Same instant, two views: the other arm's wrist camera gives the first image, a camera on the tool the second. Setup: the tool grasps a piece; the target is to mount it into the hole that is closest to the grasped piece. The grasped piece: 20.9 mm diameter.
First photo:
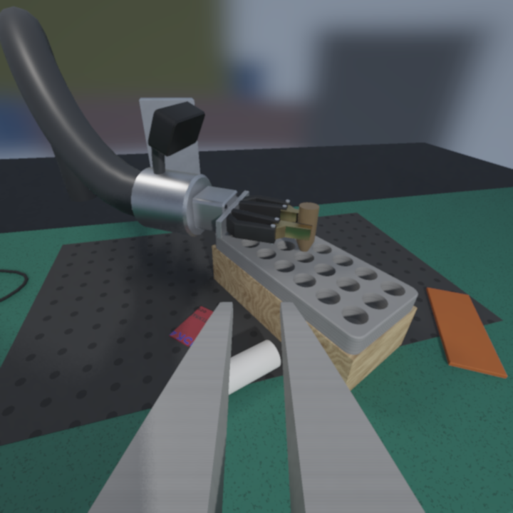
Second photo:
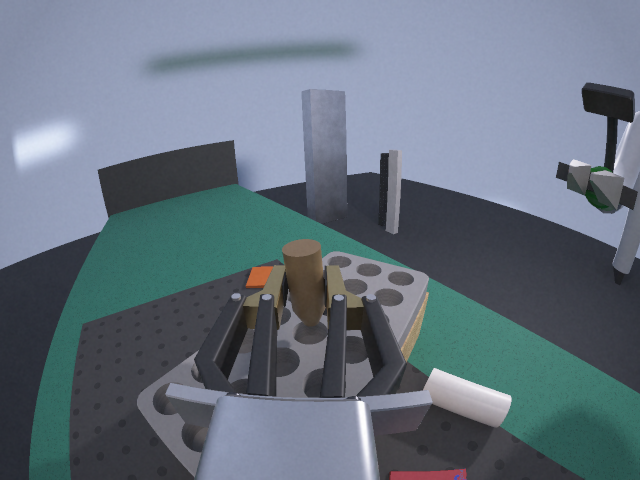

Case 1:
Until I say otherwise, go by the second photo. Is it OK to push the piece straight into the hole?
Not yet. Swing the piece's upper end 3° to the right, pivoting on its bottom. Move the piece 1.4 mm to the left and 1.2 mm away from the viewer. Then push it straight in.
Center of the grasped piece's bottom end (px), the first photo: (303, 249)
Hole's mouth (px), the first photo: (304, 257)
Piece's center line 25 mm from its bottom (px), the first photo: (306, 229)
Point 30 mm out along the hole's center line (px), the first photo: (307, 234)
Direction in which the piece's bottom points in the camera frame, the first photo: [-0.03, 0.86, 0.51]
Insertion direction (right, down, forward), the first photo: [-0.02, 0.84, 0.55]
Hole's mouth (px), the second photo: (309, 331)
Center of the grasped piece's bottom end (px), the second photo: (311, 320)
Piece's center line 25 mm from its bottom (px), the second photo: (306, 289)
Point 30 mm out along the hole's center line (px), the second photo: (307, 295)
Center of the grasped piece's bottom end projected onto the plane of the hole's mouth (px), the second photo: (312, 332)
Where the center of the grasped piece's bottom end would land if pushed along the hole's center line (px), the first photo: (302, 257)

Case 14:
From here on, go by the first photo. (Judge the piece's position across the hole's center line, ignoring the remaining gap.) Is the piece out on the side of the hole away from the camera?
No

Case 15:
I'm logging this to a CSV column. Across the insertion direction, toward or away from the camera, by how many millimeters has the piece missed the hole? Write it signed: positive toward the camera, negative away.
1.3
